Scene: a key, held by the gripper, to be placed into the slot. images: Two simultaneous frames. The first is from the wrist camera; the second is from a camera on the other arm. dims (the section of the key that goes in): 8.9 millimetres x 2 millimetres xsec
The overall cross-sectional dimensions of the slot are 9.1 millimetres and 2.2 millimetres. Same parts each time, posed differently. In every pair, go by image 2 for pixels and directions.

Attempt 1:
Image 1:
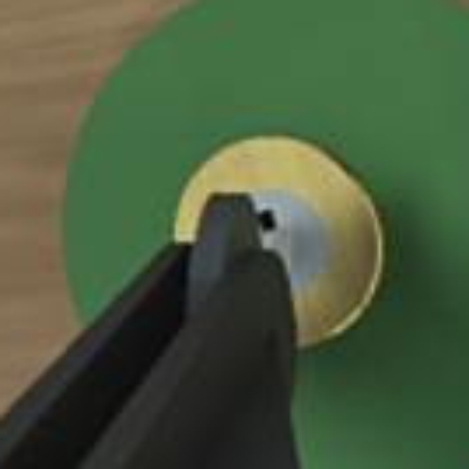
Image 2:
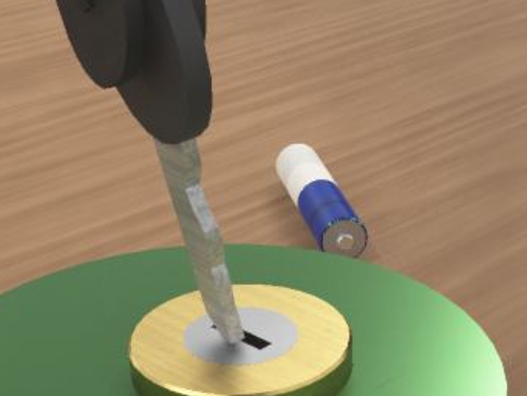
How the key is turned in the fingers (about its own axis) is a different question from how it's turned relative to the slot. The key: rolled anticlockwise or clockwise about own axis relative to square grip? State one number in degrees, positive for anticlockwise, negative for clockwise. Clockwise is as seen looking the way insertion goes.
-1.0
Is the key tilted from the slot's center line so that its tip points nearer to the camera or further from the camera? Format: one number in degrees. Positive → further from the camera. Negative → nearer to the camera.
-4.2
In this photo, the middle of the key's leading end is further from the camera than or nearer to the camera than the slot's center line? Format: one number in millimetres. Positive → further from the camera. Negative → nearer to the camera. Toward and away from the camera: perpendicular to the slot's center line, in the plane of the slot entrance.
-2
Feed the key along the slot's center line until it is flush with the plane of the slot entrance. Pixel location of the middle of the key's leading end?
x=233, y=342
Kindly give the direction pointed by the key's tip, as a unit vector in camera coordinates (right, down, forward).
[0.18, 0.84, 0.51]
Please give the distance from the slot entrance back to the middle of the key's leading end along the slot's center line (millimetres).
1 mm

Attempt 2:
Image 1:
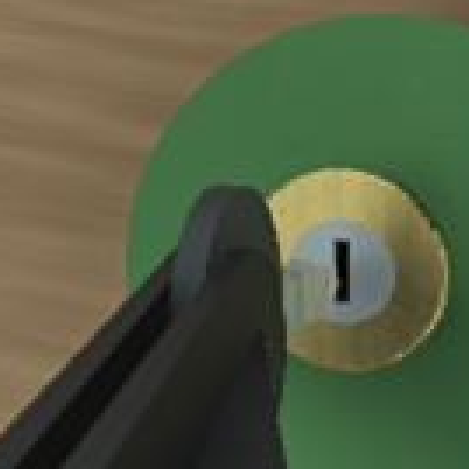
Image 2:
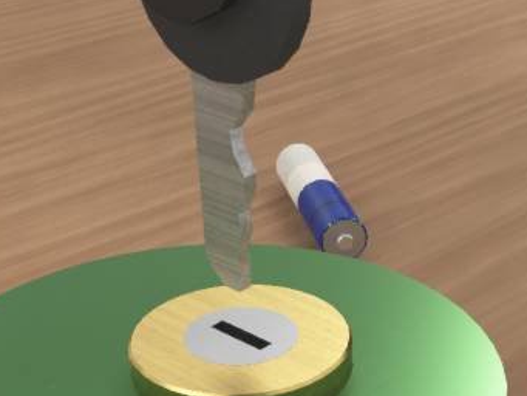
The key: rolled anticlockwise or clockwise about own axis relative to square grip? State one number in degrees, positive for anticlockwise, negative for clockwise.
0.0
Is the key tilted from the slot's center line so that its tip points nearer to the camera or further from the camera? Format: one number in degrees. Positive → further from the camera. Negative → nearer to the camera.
0.0
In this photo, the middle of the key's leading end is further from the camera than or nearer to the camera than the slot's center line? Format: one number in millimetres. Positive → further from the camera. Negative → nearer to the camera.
0
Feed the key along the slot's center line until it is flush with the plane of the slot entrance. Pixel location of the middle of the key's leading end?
x=241, y=335
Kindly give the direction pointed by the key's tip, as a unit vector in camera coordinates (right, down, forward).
[-0.02, 0.83, 0.55]
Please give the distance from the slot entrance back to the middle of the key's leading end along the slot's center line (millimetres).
7 mm

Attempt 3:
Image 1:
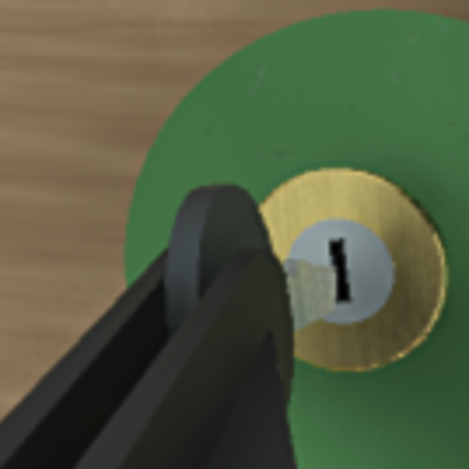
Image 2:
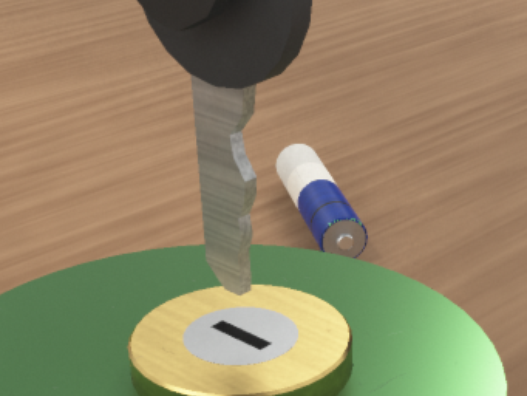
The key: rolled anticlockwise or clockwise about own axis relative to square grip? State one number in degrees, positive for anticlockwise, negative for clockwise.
5.8
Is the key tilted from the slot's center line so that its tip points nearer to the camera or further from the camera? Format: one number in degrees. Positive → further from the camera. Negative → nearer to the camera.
0.0
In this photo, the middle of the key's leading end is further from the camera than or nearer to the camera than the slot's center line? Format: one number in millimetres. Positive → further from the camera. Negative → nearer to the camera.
0
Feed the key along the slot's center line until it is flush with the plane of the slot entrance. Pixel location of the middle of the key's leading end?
x=240, y=335
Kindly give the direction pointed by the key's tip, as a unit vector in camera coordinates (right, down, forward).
[-0.02, 0.83, 0.55]
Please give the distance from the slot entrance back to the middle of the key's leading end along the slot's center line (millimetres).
7 mm

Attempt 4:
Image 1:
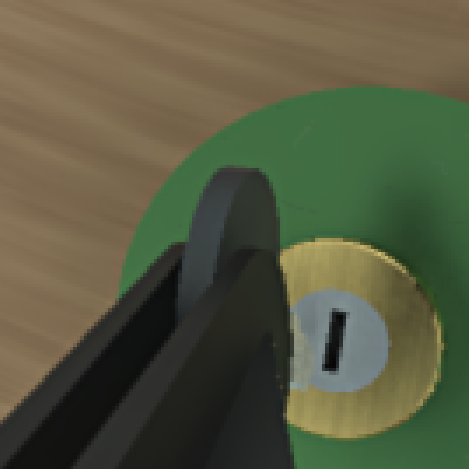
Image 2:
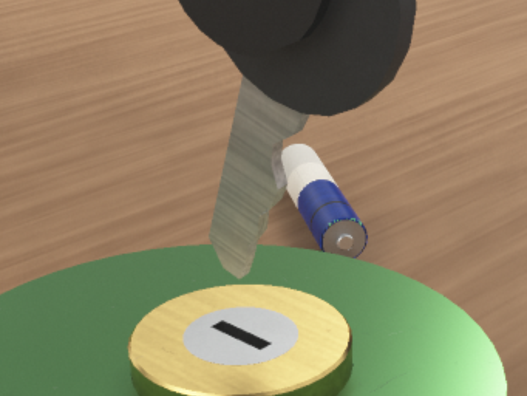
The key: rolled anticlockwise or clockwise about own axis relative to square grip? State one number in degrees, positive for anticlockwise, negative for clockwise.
-2.9
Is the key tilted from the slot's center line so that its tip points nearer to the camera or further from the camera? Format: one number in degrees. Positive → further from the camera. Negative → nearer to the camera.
15.2
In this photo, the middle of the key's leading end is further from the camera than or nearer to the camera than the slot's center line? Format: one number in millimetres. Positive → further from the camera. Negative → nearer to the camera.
2
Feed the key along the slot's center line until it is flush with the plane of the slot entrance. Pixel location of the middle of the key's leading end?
x=240, y=326
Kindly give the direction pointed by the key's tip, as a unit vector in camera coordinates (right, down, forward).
[-0.28, 0.66, 0.70]
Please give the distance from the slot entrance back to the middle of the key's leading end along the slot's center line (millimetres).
8 mm
